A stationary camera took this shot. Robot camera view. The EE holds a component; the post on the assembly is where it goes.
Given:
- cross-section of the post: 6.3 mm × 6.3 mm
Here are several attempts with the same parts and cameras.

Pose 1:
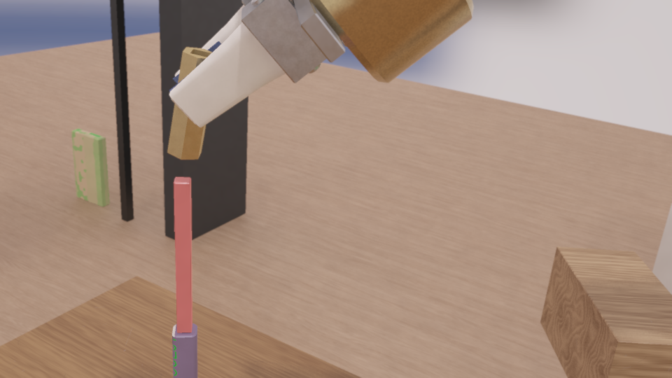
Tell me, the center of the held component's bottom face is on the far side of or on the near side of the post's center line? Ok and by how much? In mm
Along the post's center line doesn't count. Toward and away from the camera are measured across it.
Far side, 2 mm

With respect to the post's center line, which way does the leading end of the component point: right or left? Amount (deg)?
Left, 9.0°

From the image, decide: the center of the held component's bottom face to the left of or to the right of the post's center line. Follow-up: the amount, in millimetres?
Right, 1 mm

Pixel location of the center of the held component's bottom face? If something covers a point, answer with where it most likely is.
(184, 153)

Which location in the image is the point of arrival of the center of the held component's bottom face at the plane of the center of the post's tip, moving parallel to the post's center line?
(184, 177)

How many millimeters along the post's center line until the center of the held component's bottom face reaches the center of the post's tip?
11 mm

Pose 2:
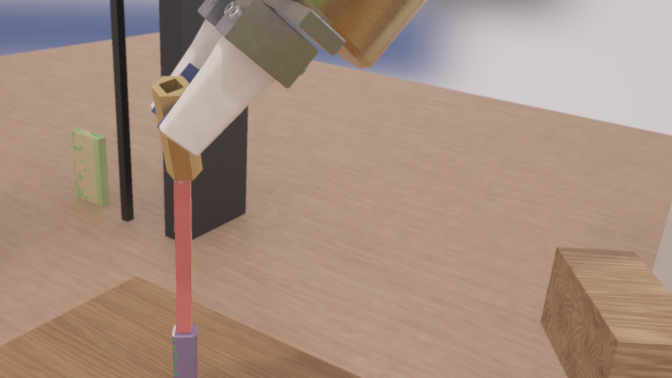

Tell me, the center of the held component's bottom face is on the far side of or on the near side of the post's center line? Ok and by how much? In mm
Near side, 1 mm

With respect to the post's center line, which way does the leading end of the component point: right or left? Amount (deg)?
Right, 6.1°

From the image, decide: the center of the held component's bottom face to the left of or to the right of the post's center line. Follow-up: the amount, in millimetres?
Right, 1 mm

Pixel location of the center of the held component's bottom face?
(184, 170)

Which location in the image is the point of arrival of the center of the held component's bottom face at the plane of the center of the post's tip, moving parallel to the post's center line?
(185, 180)

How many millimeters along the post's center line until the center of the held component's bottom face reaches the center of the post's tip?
4 mm

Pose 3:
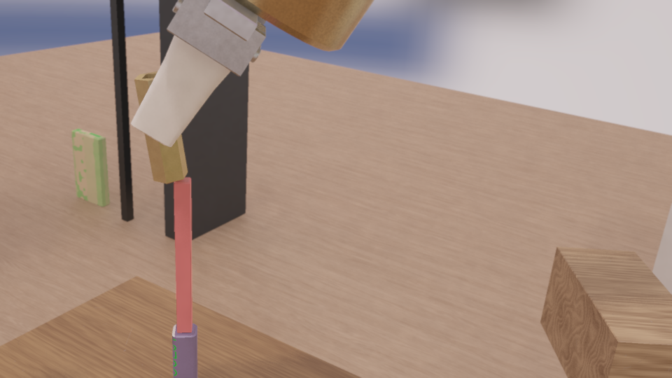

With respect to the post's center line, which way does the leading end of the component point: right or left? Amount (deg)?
Right, 8.1°

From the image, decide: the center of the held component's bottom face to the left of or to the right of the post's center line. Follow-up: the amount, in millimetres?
Left, 4 mm

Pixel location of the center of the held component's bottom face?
(170, 177)

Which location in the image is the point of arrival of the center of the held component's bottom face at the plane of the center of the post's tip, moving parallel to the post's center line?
(170, 179)

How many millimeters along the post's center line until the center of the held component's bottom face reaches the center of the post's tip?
1 mm

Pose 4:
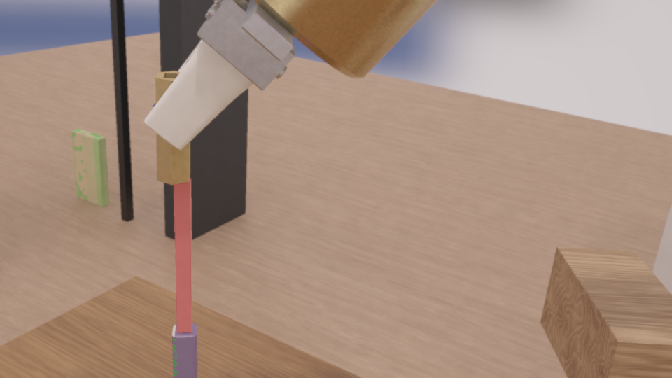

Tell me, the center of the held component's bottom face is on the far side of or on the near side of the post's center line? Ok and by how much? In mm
Near side, 3 mm

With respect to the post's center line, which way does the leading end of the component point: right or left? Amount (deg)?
Left, 0.8°

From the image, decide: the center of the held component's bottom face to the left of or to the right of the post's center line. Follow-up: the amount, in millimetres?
Left, 3 mm

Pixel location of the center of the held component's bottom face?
(173, 177)

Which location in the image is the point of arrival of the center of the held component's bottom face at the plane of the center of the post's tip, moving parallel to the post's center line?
(173, 182)

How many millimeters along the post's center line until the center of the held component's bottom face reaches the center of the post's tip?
2 mm

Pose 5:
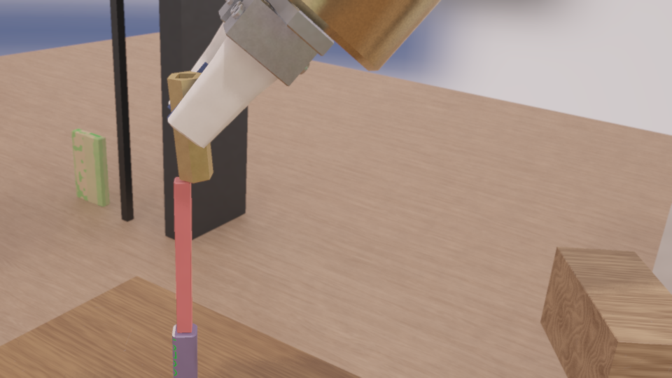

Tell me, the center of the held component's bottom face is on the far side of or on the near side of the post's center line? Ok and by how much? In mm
0 mm

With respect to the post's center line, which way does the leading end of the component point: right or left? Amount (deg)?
Right, 5.3°

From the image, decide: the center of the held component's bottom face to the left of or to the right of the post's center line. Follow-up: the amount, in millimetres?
Right, 6 mm

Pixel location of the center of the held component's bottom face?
(196, 176)

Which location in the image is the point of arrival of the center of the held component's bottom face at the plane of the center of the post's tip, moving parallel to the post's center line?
(196, 179)

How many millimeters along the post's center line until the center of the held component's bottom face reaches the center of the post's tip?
1 mm

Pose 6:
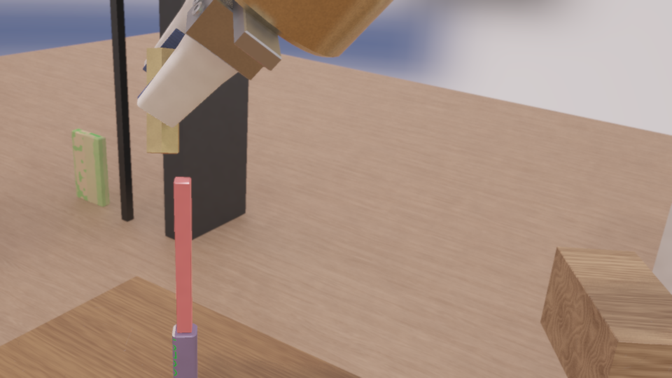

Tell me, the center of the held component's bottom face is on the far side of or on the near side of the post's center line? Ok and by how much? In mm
Far side, 9 mm

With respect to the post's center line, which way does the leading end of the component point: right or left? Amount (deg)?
Left, 1.5°

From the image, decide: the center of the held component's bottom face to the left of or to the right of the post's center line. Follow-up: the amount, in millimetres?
Left, 7 mm

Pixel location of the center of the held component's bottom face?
(162, 153)

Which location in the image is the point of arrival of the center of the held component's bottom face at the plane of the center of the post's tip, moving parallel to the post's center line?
(163, 172)

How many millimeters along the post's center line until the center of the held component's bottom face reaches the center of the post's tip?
8 mm

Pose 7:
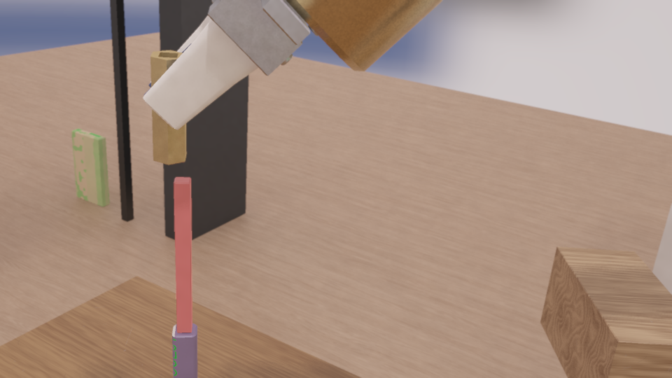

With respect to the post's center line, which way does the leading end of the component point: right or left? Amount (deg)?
Left, 0.4°

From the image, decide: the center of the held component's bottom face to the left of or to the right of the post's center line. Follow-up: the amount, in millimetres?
Left, 5 mm

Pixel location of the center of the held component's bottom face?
(170, 158)

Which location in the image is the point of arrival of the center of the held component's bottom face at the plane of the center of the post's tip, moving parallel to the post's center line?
(170, 179)

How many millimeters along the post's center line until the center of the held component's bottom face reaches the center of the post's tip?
9 mm

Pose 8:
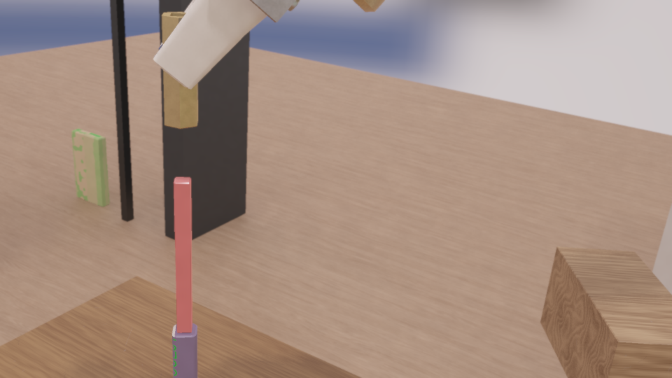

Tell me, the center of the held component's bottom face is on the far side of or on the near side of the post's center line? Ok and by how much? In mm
0 mm

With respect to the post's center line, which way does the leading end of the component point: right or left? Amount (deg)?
0.0°

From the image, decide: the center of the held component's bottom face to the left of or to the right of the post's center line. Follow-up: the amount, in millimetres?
0 mm

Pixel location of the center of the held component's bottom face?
(181, 123)

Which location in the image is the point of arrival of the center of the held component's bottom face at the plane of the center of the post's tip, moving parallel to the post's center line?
(182, 179)

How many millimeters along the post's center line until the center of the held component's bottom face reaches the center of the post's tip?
24 mm
